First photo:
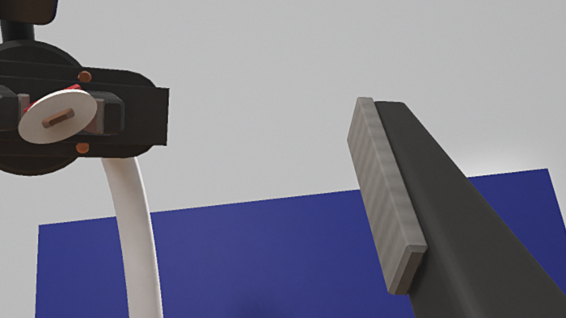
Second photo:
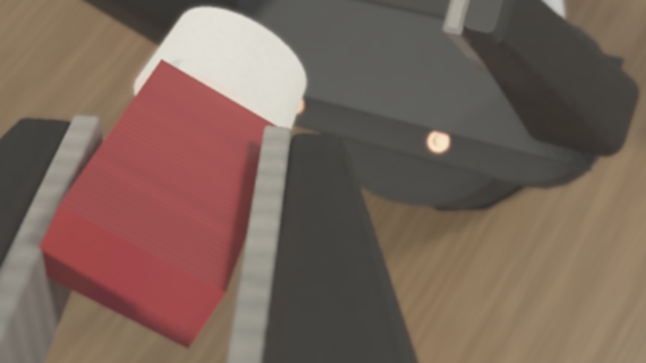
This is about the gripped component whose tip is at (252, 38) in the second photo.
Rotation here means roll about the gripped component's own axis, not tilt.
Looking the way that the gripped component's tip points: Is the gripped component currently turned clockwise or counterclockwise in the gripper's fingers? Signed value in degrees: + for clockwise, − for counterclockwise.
27.5

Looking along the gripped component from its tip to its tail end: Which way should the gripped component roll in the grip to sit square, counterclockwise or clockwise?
clockwise

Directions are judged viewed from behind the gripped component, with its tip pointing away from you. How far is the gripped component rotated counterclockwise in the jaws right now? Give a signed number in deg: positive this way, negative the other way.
-27.5
